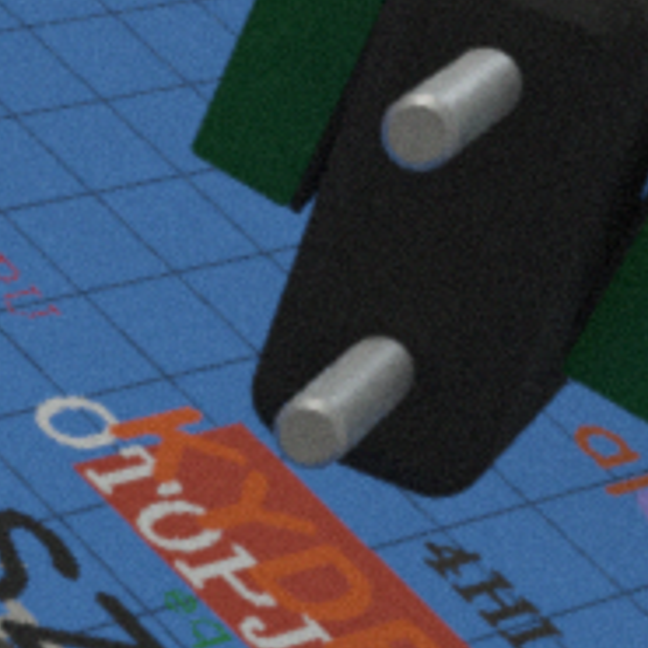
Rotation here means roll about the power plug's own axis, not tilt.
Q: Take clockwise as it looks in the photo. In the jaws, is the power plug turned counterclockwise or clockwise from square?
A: Counterclockwise
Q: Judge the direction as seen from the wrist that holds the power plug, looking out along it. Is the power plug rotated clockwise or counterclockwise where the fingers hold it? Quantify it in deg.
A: Clockwise, 10 degrees
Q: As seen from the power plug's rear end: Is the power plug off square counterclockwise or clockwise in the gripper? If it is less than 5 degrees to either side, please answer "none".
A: Clockwise
